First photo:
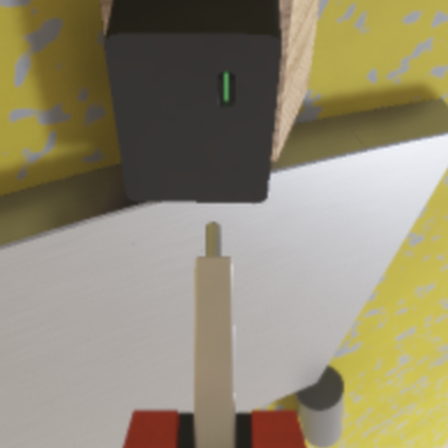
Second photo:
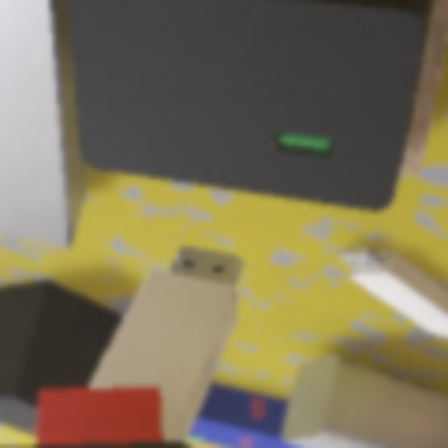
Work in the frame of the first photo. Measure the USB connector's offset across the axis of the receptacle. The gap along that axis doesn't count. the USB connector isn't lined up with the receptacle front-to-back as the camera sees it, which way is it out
back, away from the camera
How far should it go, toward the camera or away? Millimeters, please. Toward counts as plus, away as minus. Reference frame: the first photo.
+6 mm
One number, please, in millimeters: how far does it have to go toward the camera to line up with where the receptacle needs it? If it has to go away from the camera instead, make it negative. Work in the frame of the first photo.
+6 mm
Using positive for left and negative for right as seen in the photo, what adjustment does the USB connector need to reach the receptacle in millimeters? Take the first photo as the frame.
-2 mm
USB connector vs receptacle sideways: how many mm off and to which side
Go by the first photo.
2 mm, left
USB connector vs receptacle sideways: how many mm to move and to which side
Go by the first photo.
2 mm, right
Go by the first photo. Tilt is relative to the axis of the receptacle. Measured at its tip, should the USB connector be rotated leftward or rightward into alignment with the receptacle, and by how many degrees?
Rightward, 2°
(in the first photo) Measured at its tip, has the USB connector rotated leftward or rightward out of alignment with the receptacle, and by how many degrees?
Leftward, 2°
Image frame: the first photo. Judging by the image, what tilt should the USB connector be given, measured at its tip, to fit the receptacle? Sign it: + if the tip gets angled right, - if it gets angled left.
2°
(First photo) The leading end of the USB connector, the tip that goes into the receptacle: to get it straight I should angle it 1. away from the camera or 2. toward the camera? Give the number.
1
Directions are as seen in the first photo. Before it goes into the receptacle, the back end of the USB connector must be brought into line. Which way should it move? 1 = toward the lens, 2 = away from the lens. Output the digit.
1
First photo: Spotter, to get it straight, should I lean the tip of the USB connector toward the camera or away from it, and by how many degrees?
Away from the camera, 3°
